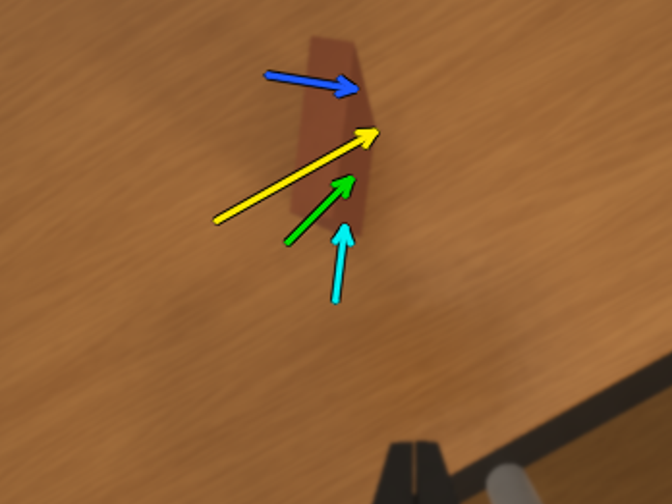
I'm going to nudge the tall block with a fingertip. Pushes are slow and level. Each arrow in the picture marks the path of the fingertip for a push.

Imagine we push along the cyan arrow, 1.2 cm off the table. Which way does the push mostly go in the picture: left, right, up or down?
up

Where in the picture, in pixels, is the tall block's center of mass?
[342, 160]

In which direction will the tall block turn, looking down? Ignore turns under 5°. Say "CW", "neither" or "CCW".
neither
